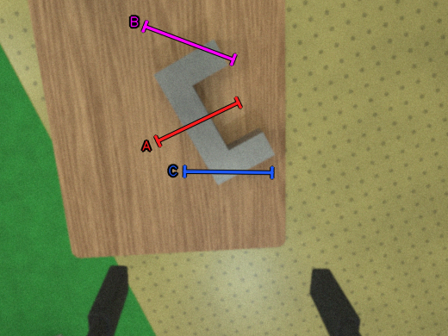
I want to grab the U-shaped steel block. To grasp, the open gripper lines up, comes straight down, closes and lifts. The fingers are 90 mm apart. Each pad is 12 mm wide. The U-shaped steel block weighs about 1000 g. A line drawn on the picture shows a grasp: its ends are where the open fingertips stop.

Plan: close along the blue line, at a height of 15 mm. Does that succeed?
No.
